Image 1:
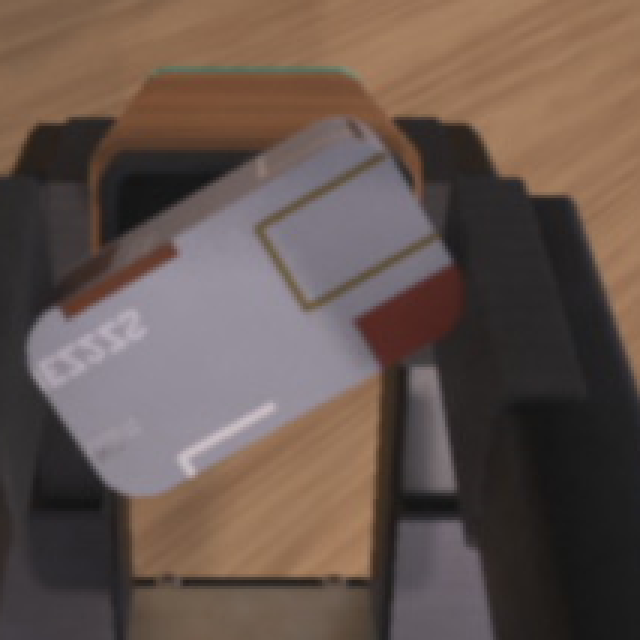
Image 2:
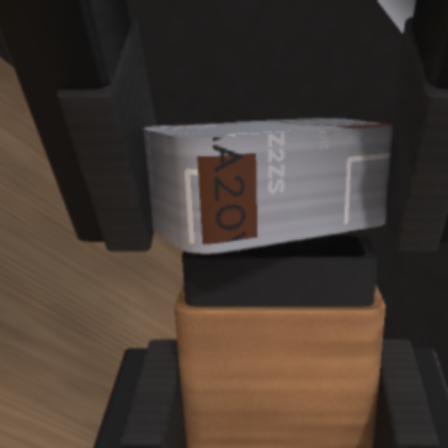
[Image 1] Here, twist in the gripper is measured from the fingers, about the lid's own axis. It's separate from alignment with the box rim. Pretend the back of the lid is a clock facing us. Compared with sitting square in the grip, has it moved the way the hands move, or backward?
It has moved backward, 31.1°.
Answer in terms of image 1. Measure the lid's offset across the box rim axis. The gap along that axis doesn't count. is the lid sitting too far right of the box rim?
no
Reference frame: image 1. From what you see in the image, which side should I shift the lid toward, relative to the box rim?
The right
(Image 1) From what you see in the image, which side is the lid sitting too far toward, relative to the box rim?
The left
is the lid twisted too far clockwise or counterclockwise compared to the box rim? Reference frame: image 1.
counterclockwise
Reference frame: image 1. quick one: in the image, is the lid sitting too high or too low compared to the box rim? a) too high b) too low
b
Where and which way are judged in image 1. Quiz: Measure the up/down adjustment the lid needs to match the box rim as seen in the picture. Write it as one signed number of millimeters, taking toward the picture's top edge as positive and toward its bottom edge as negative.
+3.8 mm
